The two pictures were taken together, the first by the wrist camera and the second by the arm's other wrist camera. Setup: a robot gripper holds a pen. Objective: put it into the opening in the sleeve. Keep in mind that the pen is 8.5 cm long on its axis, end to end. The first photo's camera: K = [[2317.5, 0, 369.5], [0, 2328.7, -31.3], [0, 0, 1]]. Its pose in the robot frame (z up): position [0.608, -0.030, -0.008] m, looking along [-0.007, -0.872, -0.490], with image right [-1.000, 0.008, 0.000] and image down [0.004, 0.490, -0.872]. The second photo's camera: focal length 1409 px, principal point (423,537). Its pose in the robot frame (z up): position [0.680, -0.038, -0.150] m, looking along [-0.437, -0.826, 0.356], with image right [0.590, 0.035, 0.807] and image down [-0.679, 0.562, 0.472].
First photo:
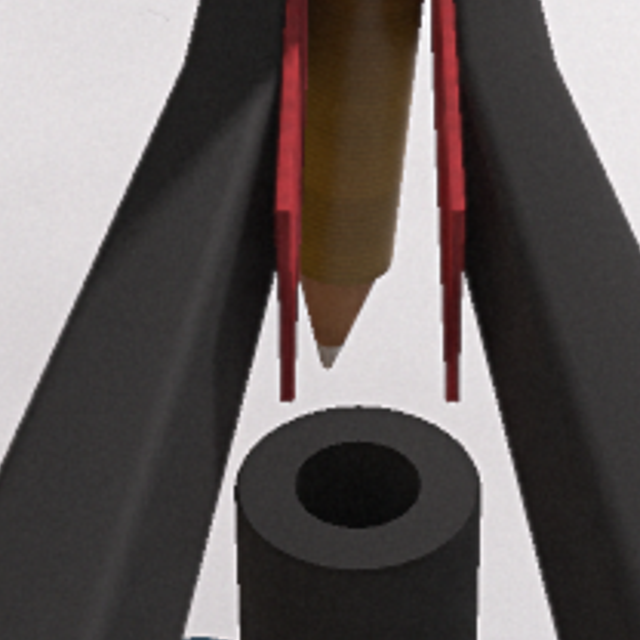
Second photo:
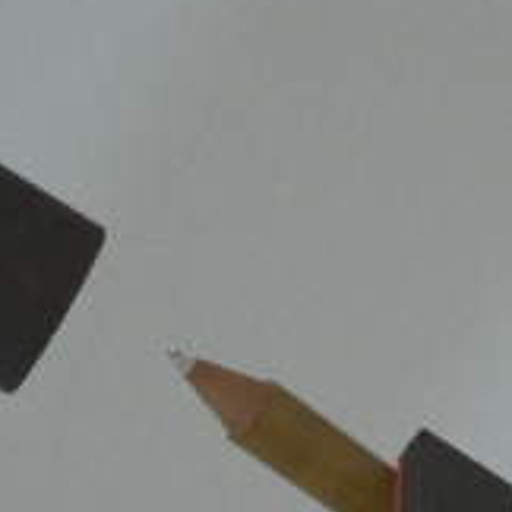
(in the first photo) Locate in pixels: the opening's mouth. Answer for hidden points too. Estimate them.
(357,483)
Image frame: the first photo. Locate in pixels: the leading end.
(327,365)
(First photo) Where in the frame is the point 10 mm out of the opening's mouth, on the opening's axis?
(357,388)
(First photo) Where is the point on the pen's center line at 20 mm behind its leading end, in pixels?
(348,158)
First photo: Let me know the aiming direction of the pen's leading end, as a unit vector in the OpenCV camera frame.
[-0.09, 0.87, 0.49]
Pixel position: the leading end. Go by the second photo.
(168,351)
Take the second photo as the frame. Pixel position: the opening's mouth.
(59,313)
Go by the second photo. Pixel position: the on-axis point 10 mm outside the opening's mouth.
(141,361)
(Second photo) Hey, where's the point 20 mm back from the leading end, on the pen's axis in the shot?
(311,453)
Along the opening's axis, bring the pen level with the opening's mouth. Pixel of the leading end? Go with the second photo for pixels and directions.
(71,293)
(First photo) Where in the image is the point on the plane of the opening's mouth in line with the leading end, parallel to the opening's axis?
(328,479)
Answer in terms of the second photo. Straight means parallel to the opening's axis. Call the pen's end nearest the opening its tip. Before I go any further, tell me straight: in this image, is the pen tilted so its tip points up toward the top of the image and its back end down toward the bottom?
Yes
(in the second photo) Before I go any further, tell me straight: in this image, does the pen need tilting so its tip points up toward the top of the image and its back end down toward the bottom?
No
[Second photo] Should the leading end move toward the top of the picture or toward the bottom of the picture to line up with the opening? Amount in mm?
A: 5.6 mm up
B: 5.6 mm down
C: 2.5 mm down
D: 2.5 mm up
C
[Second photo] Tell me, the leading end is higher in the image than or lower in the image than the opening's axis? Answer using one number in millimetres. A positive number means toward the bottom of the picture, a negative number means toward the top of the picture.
-2.5
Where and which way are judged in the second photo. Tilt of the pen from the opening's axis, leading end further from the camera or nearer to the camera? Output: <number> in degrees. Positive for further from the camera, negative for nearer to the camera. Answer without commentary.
-2
